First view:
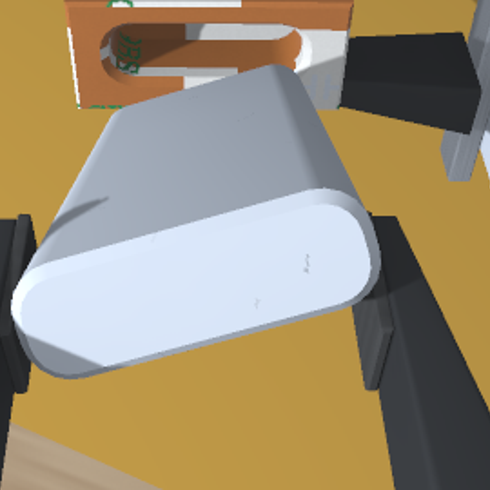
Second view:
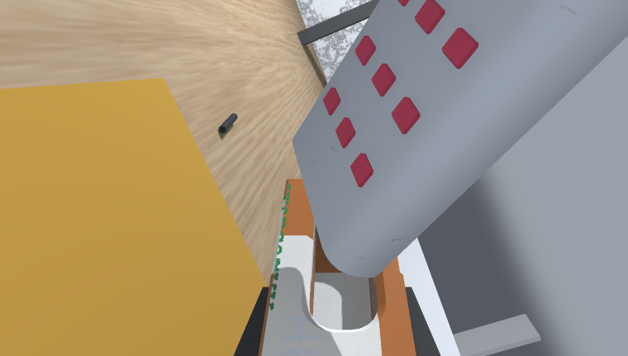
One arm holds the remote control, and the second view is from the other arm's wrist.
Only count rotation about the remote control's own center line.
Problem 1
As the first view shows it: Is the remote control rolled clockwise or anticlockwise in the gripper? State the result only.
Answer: Anticlockwise
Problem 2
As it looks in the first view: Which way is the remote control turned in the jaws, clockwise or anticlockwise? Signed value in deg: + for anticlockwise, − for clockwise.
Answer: +16
